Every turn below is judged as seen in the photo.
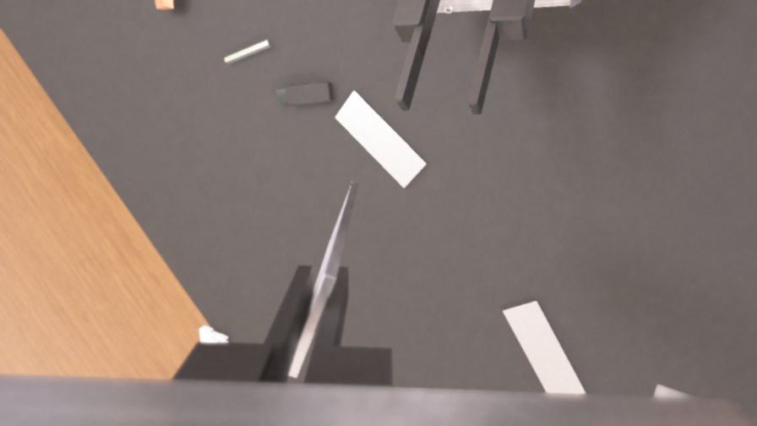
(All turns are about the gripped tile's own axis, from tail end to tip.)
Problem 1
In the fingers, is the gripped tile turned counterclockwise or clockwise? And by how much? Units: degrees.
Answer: 20° clockwise
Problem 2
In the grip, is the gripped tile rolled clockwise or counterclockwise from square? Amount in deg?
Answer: 20° clockwise
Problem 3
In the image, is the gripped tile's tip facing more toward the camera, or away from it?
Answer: Away
